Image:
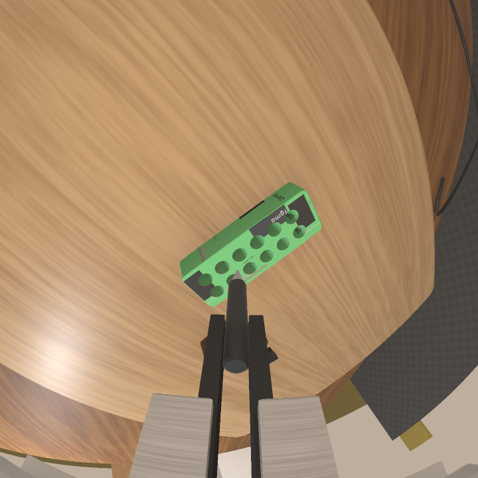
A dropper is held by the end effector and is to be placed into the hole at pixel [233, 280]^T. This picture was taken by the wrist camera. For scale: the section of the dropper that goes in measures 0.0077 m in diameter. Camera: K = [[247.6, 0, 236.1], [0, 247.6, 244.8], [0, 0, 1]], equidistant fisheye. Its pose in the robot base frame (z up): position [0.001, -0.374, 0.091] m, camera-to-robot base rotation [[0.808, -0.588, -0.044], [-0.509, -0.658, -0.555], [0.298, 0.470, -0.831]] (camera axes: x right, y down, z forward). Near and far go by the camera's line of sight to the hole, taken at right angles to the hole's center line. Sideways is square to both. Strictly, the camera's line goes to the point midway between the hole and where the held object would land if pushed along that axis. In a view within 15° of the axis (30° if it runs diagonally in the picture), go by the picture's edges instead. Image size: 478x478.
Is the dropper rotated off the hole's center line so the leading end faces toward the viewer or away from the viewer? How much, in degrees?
Away, 14°

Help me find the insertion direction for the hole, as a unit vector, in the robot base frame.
[0.00, 0.00, -1.00]

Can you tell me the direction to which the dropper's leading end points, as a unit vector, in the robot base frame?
[0.19, -0.27, -0.94]

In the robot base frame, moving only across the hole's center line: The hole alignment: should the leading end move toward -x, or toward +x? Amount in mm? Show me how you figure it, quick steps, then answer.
Move to the right ≈ -4.6 mm, along [0.98, -0.19, 0.00]
Move away from the viewer ≈ 11.6 mm, along [-0.19, -0.98, 0.00]
x: -4.6 × 0.98 + 11.6 × -0.19 = -6.7 mm
Answer: -x, 6.7 mm

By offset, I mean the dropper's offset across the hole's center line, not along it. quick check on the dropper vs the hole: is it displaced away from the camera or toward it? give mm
toward the camera, 11.6 mm

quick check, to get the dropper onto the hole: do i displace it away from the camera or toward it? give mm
away from the camera, 11.6 mm

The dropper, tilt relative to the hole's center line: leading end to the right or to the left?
Right
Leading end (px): (237, 271)
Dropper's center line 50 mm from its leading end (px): (236, 328)
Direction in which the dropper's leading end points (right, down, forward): [0.01, -0.37, 0.93]
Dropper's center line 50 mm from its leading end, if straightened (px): (272, 334)
